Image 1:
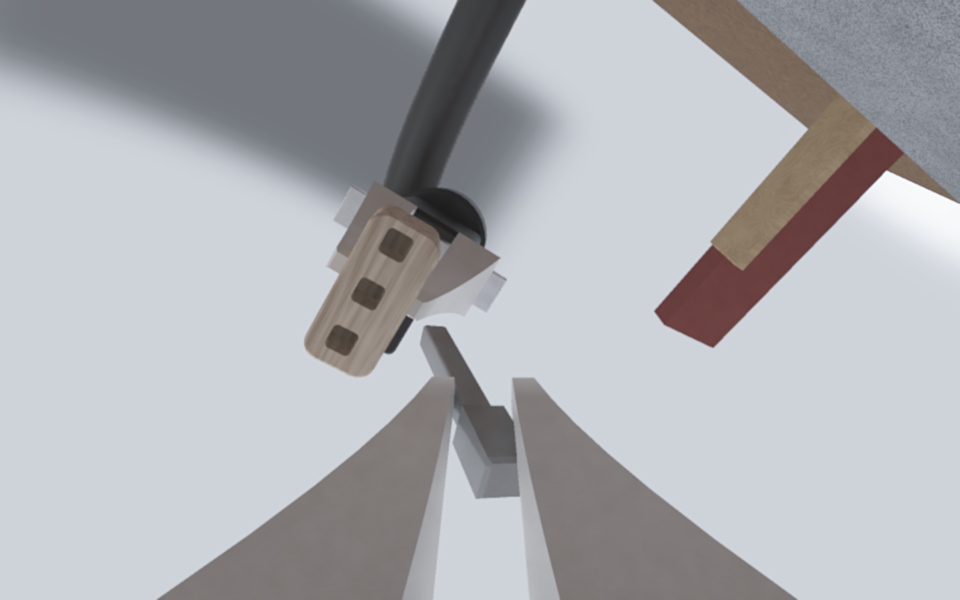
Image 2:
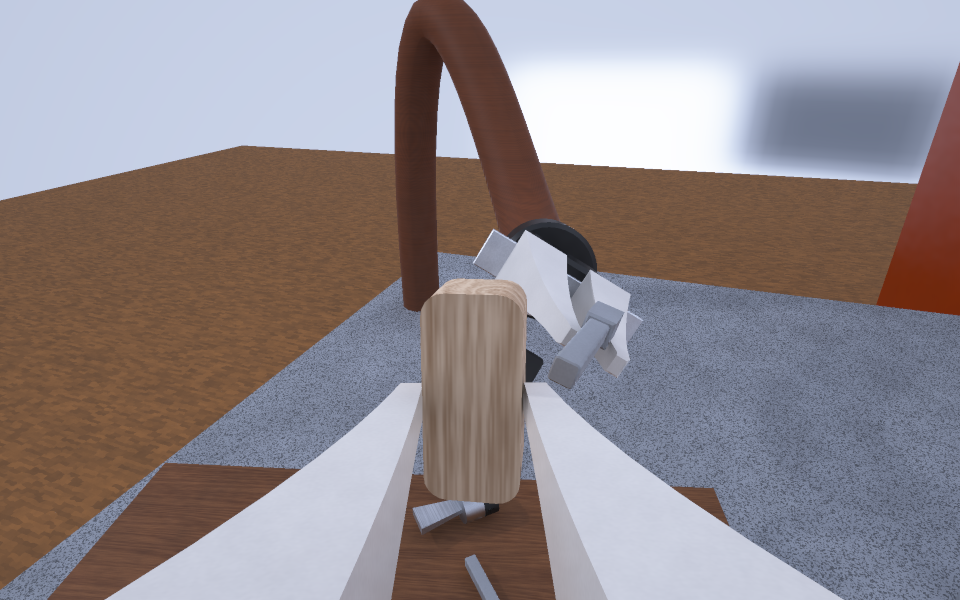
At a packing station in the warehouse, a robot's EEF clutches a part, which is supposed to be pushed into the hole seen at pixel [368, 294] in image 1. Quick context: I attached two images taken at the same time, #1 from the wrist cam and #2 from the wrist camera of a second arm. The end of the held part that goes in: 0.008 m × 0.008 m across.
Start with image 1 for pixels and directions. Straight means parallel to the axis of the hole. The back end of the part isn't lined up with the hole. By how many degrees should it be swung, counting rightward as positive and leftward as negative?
-15°
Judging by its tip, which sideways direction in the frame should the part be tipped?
Right
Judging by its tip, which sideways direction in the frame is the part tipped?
Left
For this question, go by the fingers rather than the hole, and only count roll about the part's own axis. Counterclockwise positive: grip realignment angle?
+14°
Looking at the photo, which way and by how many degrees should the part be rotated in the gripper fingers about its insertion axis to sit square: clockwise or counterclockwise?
counterclockwise, 14°
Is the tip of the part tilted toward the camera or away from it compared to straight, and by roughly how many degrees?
Toward the camera, 5°
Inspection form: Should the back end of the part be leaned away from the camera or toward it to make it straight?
The back end should be leaned 5° toward the camera.
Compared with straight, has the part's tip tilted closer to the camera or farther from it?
Closer to the camera.
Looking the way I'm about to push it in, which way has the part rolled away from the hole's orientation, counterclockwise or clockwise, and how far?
Counterclockwise, 19°.
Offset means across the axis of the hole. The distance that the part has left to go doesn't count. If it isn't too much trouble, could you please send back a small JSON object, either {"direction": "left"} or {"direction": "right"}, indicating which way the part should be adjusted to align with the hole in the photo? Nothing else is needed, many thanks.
{"direction": "left"}
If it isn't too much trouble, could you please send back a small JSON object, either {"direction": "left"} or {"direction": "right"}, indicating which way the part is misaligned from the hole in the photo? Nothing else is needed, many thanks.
{"direction": "right"}
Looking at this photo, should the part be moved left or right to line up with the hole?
It should be moved left.
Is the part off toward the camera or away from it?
away
